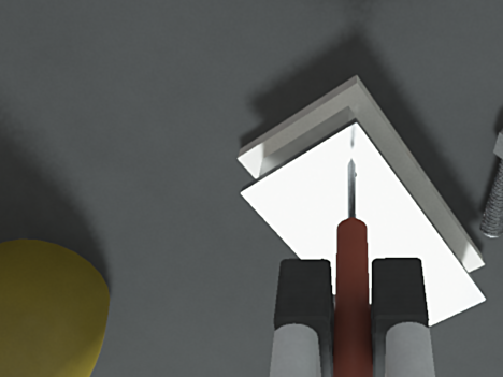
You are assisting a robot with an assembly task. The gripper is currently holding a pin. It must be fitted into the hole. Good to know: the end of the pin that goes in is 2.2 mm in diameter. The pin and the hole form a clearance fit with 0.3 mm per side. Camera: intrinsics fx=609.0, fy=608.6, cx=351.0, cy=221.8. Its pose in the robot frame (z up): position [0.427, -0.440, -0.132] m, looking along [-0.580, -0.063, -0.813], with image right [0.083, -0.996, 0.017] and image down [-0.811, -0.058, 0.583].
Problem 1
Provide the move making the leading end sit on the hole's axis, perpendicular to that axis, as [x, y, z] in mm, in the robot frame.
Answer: [-6.1, -0.7, 0.0]

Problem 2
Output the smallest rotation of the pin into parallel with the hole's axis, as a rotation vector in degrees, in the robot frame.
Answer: [0, 7, 0]

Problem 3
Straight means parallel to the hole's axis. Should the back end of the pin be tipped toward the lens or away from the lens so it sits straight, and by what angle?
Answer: Toward the lens, 6.5°

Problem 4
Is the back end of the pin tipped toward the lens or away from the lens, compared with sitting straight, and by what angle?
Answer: Away from the lens, 6.5°

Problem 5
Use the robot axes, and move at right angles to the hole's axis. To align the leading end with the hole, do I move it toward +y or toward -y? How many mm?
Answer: -y, 0.7 mm

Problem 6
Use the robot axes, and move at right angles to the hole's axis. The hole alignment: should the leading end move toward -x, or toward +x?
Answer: -x

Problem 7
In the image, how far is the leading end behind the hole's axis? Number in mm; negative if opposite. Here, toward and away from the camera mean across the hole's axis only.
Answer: -6.1

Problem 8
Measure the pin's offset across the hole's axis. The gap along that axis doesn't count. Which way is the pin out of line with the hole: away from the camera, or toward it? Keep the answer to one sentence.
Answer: It is out of line toward the camera.

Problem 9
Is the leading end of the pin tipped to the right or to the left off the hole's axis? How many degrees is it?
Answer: Right, 1.0 deg
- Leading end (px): (351, 157)
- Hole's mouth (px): (352, 174)
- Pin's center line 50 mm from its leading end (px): (352, 301)
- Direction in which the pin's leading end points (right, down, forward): [0.00, -0.67, 0.74]
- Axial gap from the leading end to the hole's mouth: 1.3 mm
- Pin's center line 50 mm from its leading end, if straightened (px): (355, 282)
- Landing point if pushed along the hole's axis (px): (351, 155)
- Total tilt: 6.5 deg
